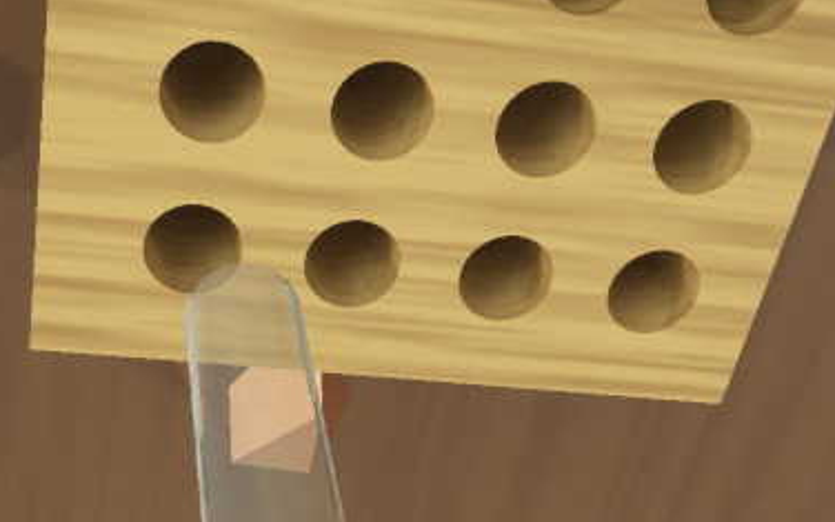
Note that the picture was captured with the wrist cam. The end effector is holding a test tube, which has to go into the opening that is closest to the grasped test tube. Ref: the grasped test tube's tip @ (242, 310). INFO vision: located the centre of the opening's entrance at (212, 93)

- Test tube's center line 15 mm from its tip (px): (257, 414)
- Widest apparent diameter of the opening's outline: 107 px
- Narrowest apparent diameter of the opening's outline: 102 px
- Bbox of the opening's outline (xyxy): [158, 40, 265, 143]
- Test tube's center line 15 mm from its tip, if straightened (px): (257, 414)
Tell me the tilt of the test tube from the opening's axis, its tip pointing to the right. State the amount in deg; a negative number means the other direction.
0
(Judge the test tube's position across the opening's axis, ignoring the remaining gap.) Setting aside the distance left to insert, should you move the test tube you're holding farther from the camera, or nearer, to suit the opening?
Nearer
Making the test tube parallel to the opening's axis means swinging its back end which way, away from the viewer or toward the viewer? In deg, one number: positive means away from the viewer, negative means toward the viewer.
0
